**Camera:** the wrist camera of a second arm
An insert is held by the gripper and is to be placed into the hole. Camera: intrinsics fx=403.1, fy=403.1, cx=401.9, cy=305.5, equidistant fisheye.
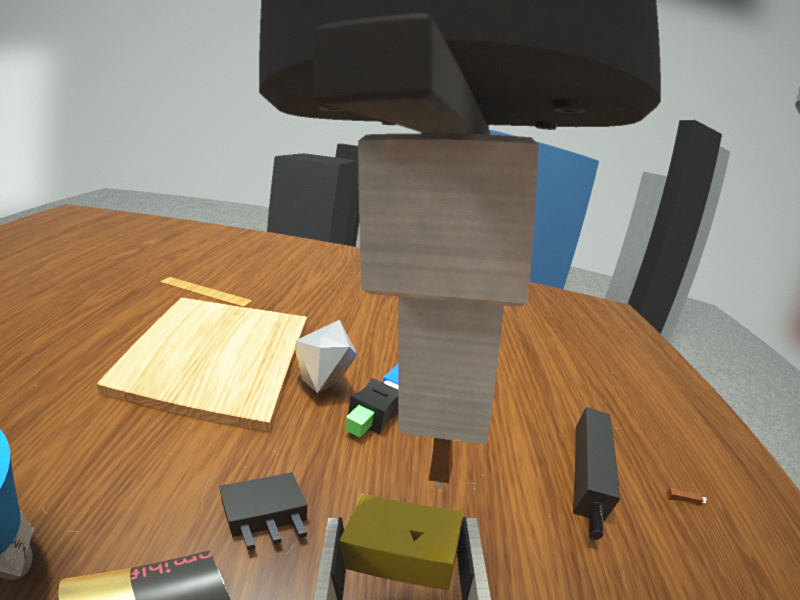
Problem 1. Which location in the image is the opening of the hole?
(415, 534)
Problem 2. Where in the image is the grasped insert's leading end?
(439, 484)
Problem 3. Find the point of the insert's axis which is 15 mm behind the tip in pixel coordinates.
(443, 443)
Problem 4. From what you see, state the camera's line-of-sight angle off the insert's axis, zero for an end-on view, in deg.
44°
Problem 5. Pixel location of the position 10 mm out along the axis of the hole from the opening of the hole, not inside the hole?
(416, 513)
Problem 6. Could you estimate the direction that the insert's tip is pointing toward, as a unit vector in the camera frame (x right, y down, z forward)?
[0.00, 0.93, 0.36]
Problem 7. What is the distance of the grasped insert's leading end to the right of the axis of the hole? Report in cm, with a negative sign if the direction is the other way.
+0.58
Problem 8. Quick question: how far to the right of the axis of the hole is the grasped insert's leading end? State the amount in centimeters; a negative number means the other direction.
+0.58
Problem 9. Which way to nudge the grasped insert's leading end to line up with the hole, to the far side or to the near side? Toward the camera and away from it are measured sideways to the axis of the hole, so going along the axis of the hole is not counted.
near side
